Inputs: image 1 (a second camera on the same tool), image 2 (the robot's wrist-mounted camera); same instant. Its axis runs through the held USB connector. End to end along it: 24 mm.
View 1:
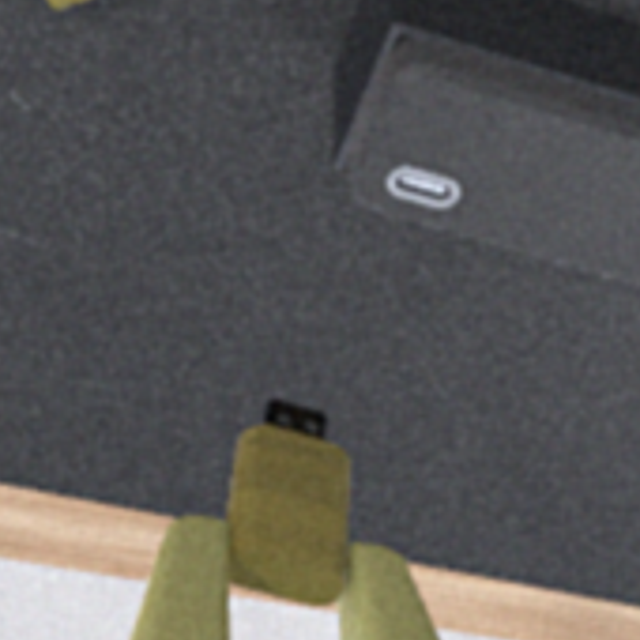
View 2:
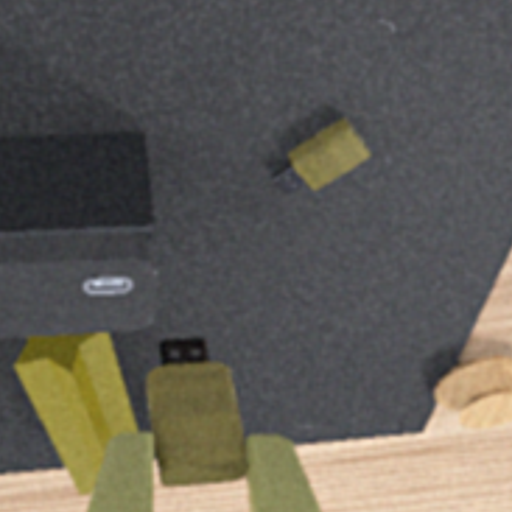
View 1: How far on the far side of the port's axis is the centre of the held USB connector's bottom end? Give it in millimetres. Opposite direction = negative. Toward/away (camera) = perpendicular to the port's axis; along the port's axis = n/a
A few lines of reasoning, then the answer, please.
View 1: leading end at (296, 409), port at (423, 187)
View 2: leading end at (182, 341), port at (108, 285)
Let g be the gap along the axis, d the offset away from view 1's camera, and s the offset to the right in view 1
s ≈ -18.8 mm
In view 1 it looks 26.3 mm out along the axis: 0.56 g + 0.82 d + 0.1 s = 26.3
In view 2 it looks 10.2 mm out along the axis: 0.76 g - 0.61 d + 0.25 s = 10.2
Solving: g = 30.5 mm, d = 13.5 mm
Answer: 13.5
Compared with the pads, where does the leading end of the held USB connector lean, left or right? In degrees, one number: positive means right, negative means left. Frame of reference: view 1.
6
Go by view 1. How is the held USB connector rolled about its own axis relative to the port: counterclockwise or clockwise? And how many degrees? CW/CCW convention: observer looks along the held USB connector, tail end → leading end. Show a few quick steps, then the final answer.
Across its leading end, its midline runs from (266, 401) to (326, 418)
Matched to the port, that would run from (266, 401) to (326, 418)
So it's rolled about 0°
Answer: 0 deg
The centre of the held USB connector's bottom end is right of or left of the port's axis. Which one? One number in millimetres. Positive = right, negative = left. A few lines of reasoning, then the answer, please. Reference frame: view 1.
Leading end at (296, 409), port at (423, 187)
Gap along the axis ≈ 30.5 mm
Pushed straight in, it lands at (302, 263)
Its miss has a component of 123.7 px left
Scale that way ≈ 6.58 px/mm
Offset = 123.7 / 6.58 = 18.8 mm
Answer: -18.8
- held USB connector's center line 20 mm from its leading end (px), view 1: (285, 543)
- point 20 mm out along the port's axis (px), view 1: (436, 273)
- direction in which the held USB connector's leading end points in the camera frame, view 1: [0.09, -0.55, 0.83]
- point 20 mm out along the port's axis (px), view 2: (111, 360)
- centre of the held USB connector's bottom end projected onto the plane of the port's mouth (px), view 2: (165, 219)
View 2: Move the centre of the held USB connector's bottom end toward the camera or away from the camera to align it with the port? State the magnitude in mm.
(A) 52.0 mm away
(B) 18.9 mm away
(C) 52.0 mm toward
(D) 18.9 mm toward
B
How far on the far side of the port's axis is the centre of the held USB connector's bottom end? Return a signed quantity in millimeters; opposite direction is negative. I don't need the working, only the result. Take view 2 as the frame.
-18.9
